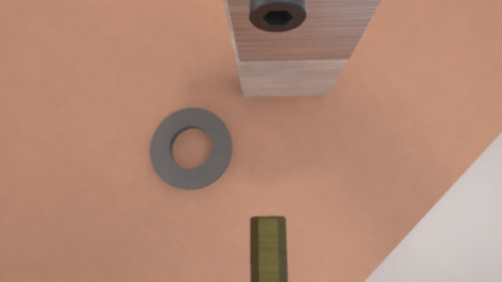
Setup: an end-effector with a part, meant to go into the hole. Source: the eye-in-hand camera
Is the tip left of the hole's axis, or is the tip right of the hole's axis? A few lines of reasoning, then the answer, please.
Tip at [267, 216], hole at [277, 18]
Gap along the axis ≈ 57.4 mm
Pushed straight in, it lands at [264, 19]
Its miss has a component of 13.4 px left
Scale that way ≈ 3.22 px/mm
Offset = 13.4 / 3.22 = 4.2 mm
Answer: Left

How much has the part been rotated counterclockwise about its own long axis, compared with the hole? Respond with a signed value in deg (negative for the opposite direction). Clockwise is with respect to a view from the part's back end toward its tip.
0

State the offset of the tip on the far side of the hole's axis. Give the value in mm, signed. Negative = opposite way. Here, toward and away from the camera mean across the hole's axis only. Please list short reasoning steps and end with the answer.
Tip at [267, 216], hole at [277, 18]
Gap along the axis ≈ 57.4 mm
Pushed straight in, it lands at [264, 19]
Its miss has a component of 0.1 px away from the camera
Scale that way ≈ 1.7 px/mm
Offset = 0.1 / 1.7 = 0.1 mm
Answer: 0.1
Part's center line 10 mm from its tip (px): [268, 259]
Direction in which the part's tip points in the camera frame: [-0.01, -0.94, 0.33]
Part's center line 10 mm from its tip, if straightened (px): [268, 259]
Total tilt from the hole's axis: 0°
